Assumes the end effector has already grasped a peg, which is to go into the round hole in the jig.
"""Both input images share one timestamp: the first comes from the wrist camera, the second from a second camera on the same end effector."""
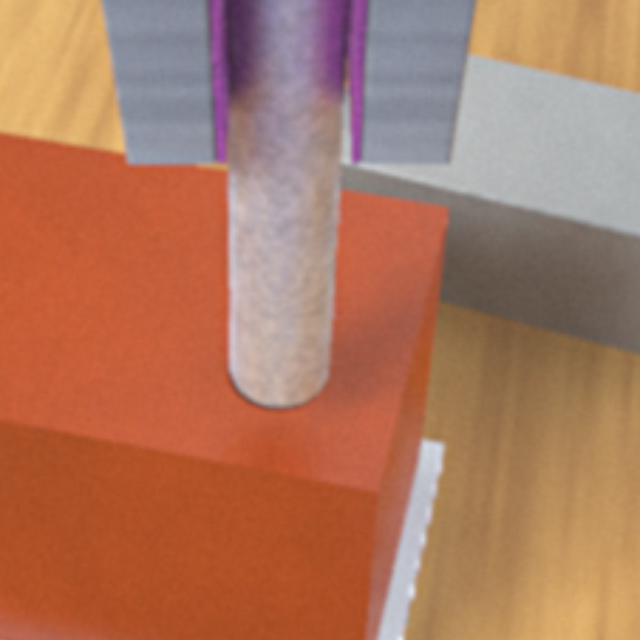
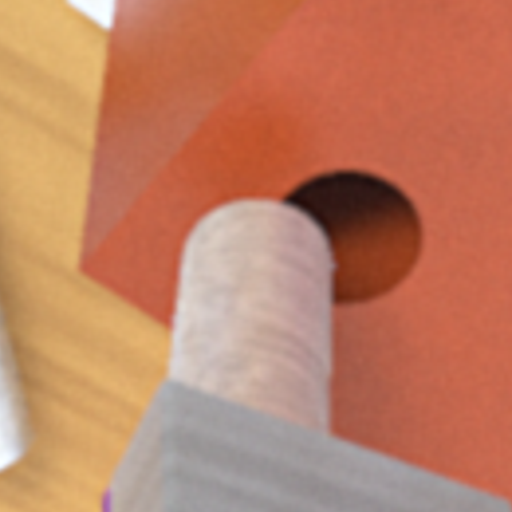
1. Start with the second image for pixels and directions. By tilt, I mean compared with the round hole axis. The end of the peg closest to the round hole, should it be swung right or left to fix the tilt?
It should be swung left.
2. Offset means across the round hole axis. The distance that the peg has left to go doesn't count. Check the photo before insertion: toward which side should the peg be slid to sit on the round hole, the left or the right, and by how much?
The right, 5.2 mm
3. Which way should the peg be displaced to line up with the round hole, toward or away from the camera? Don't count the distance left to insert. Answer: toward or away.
away
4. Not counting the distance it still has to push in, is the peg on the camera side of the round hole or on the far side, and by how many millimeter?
On the camera side, 2.5 mm.
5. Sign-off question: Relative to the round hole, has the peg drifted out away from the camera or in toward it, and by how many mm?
In toward the camera, 2.5 mm
